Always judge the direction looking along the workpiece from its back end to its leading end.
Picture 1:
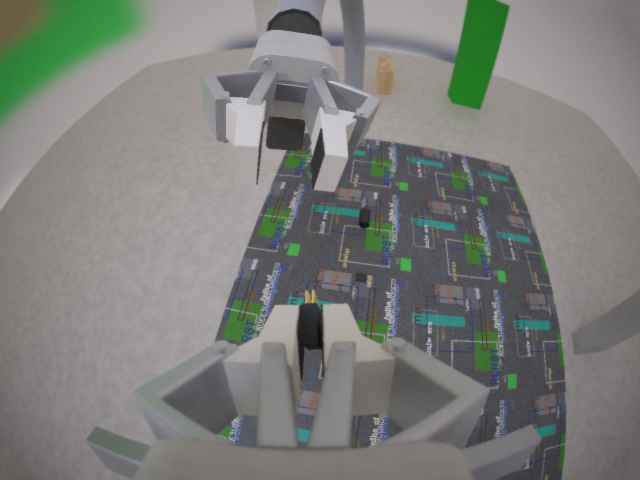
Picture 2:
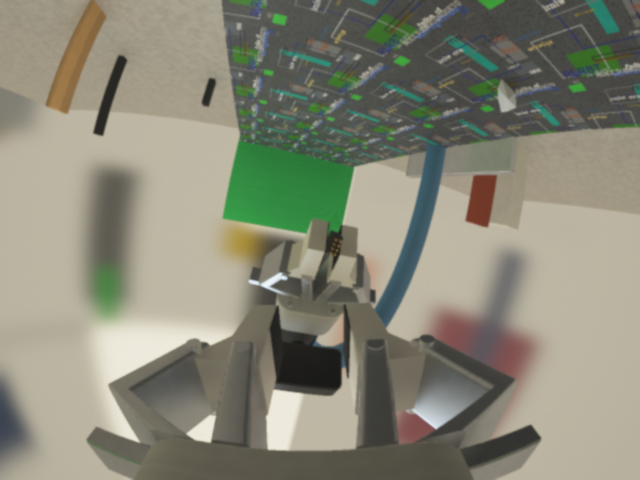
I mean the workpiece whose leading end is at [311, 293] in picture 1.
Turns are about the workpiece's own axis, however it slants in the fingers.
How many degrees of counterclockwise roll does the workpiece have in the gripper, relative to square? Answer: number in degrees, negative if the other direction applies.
9
